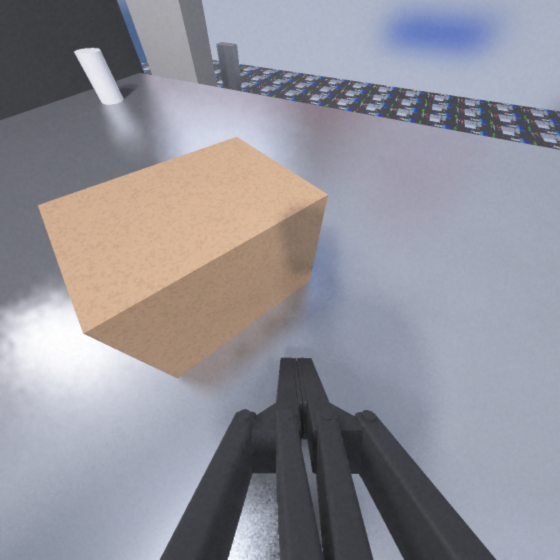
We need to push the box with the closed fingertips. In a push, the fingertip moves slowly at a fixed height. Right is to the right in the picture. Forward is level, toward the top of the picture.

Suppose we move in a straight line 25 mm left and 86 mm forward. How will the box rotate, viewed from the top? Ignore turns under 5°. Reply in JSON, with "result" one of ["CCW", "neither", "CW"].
{"result": "CCW"}

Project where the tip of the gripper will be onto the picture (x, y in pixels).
(260, 257)

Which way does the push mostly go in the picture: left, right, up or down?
up

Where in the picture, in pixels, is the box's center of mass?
(208, 252)

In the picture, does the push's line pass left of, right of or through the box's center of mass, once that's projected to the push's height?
Right of it
